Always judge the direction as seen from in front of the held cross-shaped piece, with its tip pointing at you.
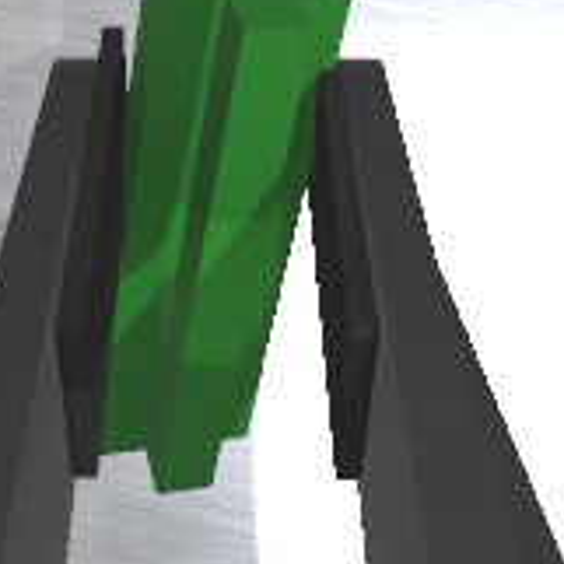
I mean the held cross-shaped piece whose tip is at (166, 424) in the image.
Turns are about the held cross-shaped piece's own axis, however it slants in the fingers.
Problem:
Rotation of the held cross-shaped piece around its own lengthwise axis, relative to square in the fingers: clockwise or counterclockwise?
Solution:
Clockwise
